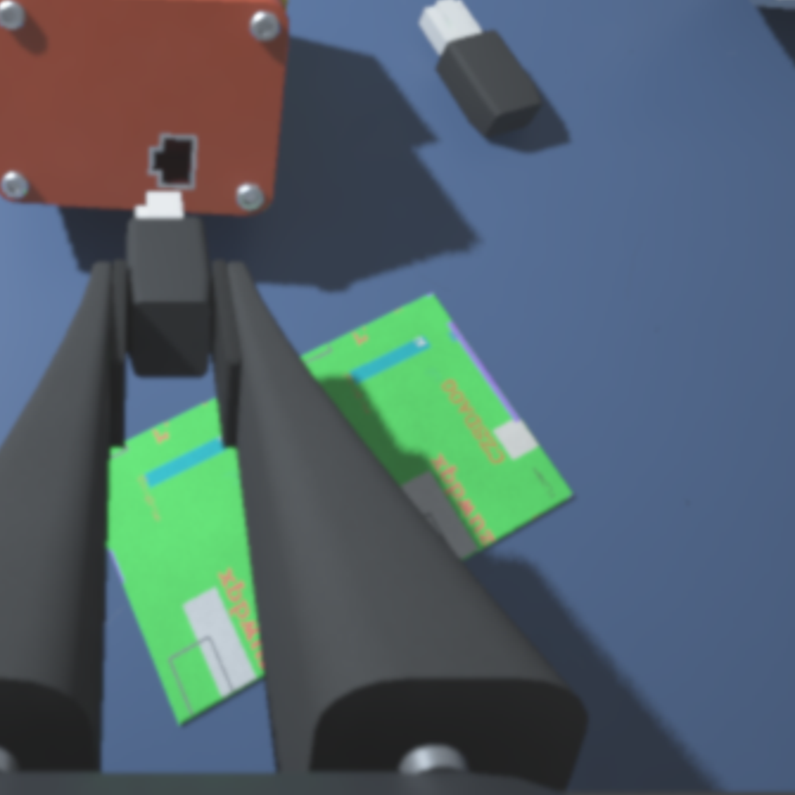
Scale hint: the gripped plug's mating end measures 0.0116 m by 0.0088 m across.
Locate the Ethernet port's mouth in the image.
(177, 161)
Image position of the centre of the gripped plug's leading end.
(163, 217)
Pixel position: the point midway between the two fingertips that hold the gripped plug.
(168, 300)
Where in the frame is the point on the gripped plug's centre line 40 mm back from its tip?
(170, 335)
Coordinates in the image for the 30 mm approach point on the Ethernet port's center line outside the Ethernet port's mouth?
(175, 227)
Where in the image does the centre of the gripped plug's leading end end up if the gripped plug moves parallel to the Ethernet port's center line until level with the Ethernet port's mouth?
(165, 162)
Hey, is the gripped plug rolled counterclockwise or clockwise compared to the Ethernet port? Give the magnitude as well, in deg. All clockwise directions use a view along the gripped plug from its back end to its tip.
Counterclockwise, 1.8 degrees
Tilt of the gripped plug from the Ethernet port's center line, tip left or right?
Left
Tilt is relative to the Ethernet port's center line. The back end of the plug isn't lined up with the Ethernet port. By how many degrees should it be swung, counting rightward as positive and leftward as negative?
-3.1°
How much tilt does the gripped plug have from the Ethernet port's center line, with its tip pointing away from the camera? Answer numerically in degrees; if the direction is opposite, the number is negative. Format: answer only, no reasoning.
1.4
